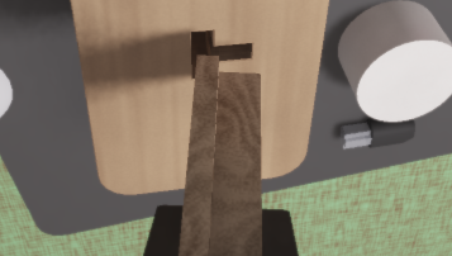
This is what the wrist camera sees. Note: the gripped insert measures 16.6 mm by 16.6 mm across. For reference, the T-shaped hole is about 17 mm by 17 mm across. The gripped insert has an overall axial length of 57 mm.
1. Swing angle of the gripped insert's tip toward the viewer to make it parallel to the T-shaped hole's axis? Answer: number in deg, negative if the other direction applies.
-1

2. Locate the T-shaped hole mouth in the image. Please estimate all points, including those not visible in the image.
(221, 54)

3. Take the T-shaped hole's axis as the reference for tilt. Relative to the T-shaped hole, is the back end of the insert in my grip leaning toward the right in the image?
No

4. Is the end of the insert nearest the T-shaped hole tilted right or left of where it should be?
right

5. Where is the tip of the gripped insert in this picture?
(228, 79)

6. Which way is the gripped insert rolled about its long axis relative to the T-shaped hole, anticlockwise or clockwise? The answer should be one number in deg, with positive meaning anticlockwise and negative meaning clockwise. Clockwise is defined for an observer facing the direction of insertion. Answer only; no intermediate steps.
0

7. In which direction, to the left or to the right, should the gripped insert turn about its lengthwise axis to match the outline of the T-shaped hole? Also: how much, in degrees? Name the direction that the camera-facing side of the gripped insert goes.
0°

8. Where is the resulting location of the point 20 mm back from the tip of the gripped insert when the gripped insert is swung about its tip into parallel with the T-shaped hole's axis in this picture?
(242, 134)

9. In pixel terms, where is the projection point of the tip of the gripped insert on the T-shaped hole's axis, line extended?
(228, 81)

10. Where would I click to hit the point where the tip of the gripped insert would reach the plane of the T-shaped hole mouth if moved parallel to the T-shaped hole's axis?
(221, 51)

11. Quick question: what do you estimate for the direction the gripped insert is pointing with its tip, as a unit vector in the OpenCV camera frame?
[0.02, -0.68, 0.73]
